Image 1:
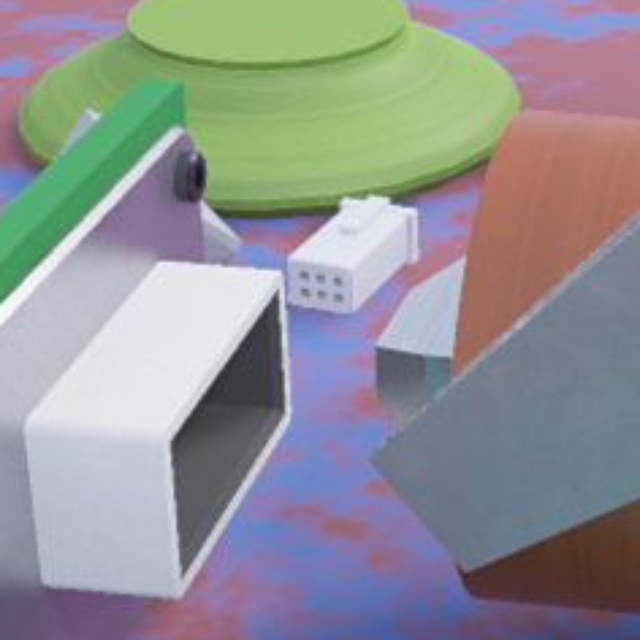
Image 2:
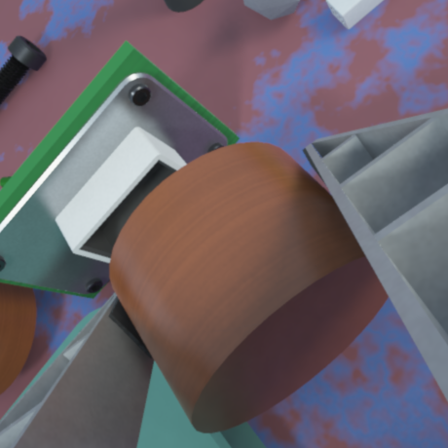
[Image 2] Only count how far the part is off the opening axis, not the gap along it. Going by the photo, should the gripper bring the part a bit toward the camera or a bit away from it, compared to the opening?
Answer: A bit away from the camera, 7.7 mm.
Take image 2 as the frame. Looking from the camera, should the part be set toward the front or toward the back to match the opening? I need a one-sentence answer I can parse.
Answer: It should be set toward the back.
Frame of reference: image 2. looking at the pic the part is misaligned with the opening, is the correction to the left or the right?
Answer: to the left
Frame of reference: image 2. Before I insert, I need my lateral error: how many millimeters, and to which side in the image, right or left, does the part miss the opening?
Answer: 12.1 mm, right
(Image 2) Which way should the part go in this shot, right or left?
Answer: It should go left.
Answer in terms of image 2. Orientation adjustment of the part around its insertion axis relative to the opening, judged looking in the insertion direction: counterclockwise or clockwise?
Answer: counterclockwise
